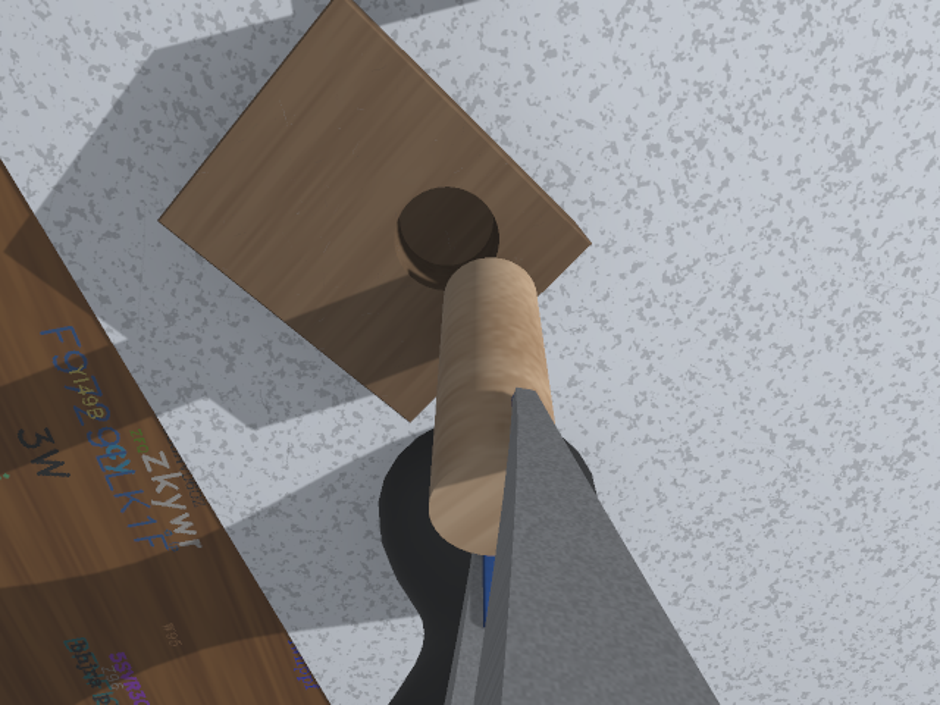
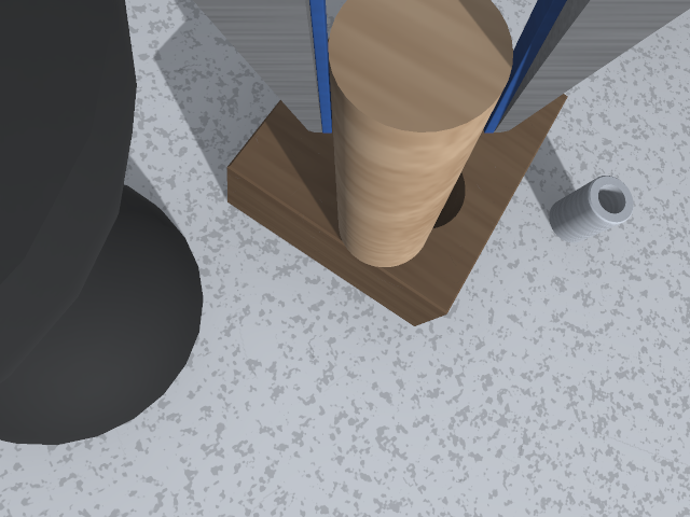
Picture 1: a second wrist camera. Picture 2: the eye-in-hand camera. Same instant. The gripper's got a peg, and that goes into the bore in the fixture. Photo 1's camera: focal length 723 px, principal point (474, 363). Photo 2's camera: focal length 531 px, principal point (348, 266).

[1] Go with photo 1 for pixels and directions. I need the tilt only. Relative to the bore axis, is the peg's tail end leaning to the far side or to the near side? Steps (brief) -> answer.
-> If it were straight, the peg would be seen about 18° from end-on
It's seen about 30° from end-on
Its tail end leans 30 - 18 = 12° to the far side, so its tip points to the near side
Answer: far side

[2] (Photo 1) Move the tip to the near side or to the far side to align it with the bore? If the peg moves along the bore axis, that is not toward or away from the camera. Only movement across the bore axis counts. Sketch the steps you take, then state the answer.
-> Photo 1: tip at (490, 299), bore at (446, 240)
Photo 2: tip at (383, 223), bore at (421, 183)
Let g be the gap along the axis, d the offset away from photo 1's camera, and s the offset to the right in photo 1
s ≈ 11.4 mm
In photo 1 it looks 18.4 mm out along the axis: 0.23 g + 0.97 d - 0.11 s = 18.4
In photo 2 it looks -17.0 mm out along the axis: 0.5 g - 0.74 d - 0.46 s = -17.0
Solving: g = 4.8 mm, d = 19.1 mm
Answer: near side

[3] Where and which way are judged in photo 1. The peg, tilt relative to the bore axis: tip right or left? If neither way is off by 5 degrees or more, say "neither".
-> neither
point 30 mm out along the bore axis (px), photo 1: (447, 266)
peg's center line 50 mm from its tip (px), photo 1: (493, 397)
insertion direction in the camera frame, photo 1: [-0.04, -0.39, 0.92]
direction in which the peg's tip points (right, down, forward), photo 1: [0.00, -0.57, 0.82]
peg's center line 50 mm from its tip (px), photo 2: (398, 155)
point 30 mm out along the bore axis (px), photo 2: (456, 144)
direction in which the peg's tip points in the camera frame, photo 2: [0.00, 0.23, 0.97]
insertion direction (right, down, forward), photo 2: [-0.21, 0.23, 0.95]
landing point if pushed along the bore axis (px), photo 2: (380, 227)
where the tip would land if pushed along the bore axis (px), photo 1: (489, 295)

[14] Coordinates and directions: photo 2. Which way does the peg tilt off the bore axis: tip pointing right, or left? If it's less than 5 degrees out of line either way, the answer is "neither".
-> right

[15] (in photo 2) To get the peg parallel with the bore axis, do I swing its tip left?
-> yes
